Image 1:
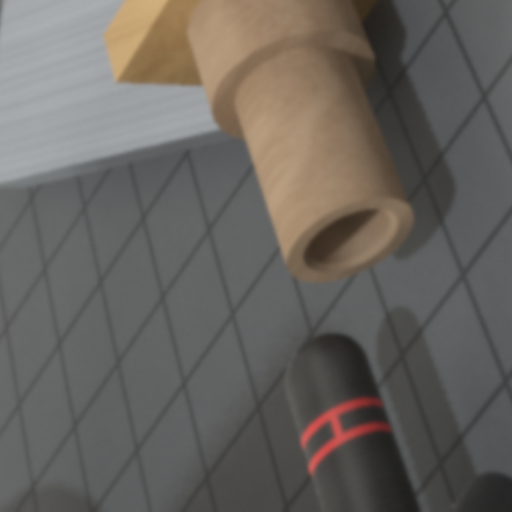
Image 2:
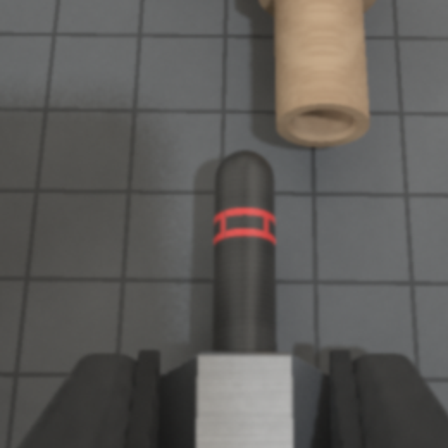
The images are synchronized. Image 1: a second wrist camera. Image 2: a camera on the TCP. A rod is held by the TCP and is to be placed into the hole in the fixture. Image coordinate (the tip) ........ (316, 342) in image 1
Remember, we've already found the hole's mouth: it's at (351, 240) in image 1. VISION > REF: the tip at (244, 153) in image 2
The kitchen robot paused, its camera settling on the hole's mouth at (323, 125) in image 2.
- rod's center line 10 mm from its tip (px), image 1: (349, 443)
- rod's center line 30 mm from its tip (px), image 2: (244, 420)
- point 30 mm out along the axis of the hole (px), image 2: (332, 386)
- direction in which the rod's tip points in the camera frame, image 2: [0.00, -0.85, 0.53]
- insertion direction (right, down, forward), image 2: [0.00, -0.85, 0.53]
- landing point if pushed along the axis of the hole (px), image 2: (244, 127)
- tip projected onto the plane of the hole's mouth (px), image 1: (306, 310)
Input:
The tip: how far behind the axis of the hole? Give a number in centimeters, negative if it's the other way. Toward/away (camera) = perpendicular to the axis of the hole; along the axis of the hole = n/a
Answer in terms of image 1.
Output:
0.74
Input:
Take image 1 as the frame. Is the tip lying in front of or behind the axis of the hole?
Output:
behind
